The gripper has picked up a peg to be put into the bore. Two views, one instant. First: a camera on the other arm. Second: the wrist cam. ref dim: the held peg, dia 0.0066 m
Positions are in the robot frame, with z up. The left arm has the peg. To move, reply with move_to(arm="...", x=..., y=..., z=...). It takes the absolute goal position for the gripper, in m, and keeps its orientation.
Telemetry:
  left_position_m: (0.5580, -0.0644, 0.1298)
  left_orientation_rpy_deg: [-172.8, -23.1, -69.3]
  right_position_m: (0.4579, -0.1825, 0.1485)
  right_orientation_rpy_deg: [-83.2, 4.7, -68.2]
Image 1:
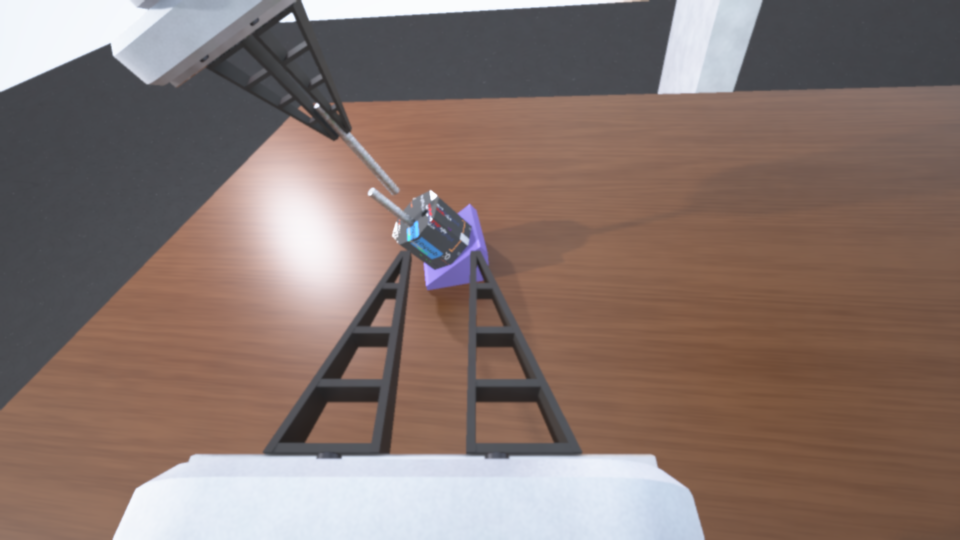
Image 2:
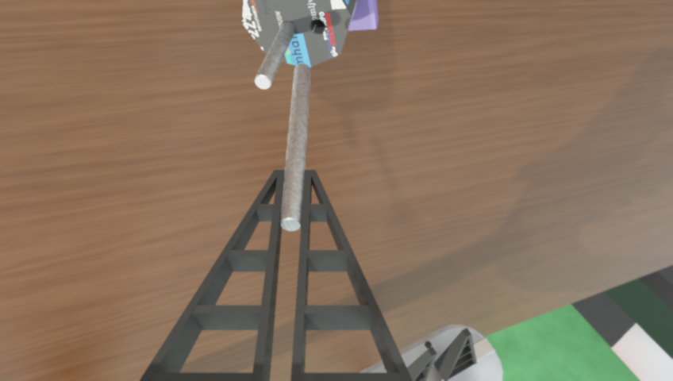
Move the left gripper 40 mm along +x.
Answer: move_to(arm="left", x=0.5980, y=-0.0644, z=0.1298)
